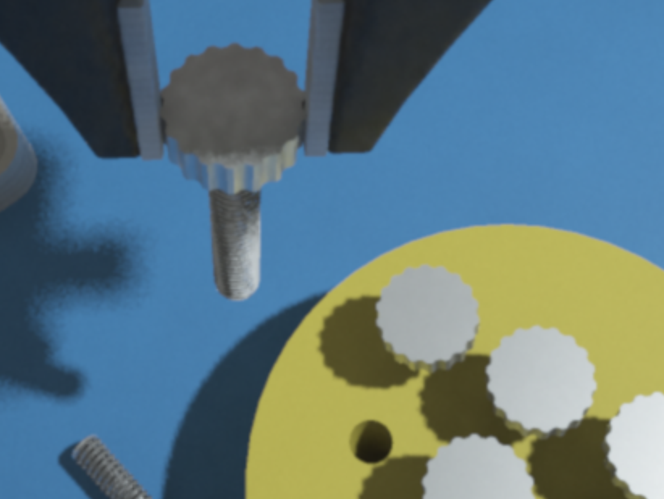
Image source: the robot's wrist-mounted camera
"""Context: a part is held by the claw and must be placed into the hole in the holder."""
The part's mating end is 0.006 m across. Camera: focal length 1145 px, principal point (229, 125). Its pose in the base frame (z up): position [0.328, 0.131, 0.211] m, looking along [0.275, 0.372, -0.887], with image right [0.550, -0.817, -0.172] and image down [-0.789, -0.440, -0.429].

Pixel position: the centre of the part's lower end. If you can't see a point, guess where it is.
(236, 280)
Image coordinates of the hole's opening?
(371, 441)
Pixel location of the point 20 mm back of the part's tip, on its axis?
(235, 212)
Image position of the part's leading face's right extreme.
(258, 280)
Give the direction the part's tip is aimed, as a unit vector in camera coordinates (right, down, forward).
[0.01, 0.51, 0.86]
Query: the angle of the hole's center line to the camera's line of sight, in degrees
11
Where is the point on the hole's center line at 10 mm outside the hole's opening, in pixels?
(366, 428)
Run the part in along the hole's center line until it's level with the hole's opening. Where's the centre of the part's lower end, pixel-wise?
(273, 349)
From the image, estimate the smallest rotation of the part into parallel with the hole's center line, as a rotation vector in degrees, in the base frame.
[-5, -9, 0]
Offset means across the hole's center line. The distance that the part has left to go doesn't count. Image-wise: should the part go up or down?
Down
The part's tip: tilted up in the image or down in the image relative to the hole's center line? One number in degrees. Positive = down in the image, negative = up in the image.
5
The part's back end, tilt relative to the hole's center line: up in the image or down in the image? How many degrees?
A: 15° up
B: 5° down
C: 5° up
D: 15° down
C
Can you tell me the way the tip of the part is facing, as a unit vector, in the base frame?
[-0.16, 0.08, -0.98]
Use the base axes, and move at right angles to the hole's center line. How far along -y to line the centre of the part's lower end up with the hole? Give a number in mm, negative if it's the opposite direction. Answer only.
20
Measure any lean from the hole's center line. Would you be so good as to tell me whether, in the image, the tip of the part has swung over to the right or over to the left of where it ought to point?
It has swung 9° over to the left.
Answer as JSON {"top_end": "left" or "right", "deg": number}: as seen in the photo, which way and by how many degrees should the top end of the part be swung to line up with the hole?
{"top_end": "left", "deg": 9}
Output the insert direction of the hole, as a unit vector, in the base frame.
[0.00, 0.00, -1.00]
